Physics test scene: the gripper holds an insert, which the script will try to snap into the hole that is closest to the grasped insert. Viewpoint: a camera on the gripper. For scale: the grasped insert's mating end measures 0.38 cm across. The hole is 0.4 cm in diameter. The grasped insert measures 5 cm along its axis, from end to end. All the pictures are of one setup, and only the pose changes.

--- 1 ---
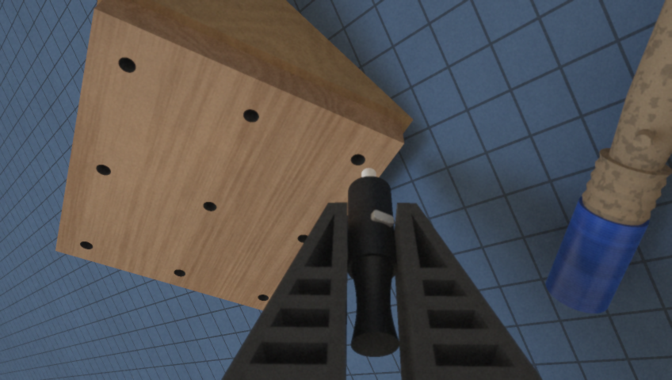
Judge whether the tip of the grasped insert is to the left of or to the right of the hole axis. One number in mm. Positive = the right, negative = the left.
+3
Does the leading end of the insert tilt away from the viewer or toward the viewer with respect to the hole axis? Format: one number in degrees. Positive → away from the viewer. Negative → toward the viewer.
0
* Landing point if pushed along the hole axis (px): (368, 159)

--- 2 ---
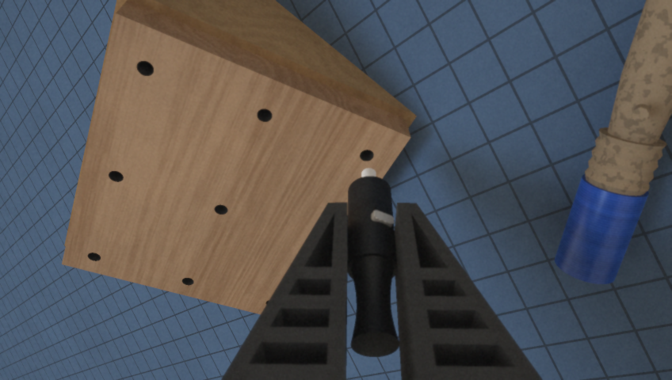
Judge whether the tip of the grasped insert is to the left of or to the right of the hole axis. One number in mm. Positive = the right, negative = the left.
0
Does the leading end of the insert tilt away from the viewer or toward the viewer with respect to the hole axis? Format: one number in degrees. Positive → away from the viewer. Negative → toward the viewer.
-3
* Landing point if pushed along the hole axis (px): (365, 149)

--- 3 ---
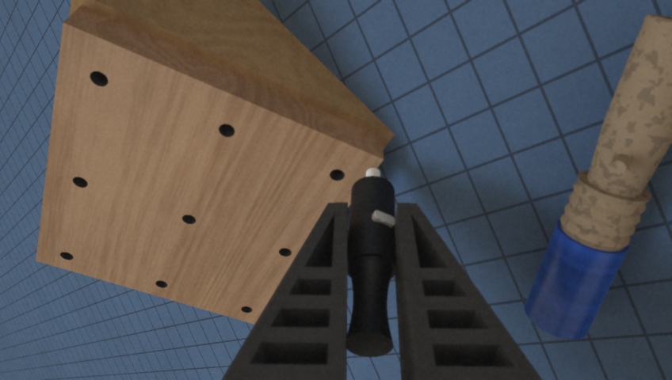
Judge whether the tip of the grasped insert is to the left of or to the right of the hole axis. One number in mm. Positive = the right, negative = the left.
+10
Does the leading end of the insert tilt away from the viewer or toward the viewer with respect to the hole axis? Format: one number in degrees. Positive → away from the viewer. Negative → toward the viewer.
0
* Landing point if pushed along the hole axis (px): (373, 171)

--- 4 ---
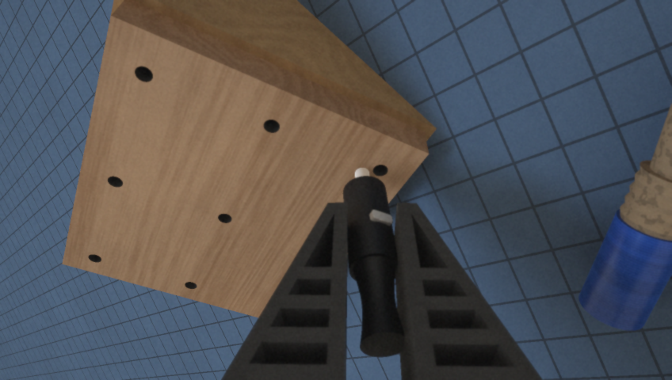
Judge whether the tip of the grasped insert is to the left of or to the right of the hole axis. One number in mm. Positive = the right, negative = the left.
-5
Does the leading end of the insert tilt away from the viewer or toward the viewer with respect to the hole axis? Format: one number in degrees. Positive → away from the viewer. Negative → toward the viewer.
-1
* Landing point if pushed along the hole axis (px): (361, 171)

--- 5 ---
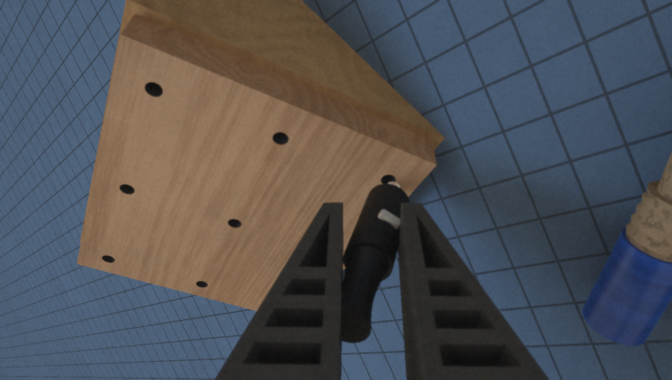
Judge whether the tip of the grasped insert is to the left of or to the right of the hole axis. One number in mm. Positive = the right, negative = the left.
+1
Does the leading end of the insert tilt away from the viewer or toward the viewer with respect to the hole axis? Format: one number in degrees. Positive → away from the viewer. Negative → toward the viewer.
+15
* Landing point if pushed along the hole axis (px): (393, 184)

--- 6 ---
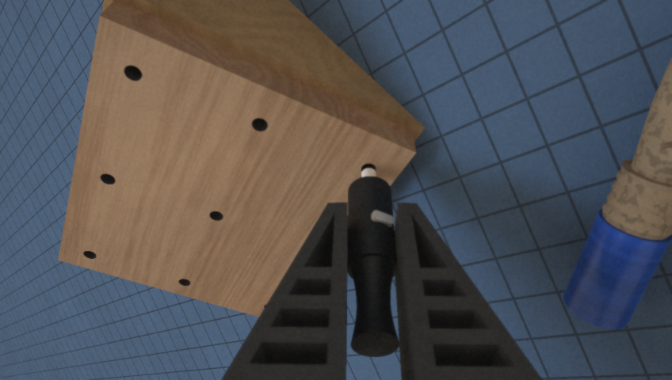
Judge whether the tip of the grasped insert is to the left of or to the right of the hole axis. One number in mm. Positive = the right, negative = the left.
0
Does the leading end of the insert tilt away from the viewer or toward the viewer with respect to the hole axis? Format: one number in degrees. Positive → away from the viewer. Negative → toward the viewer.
0
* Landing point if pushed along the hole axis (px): (368, 169)
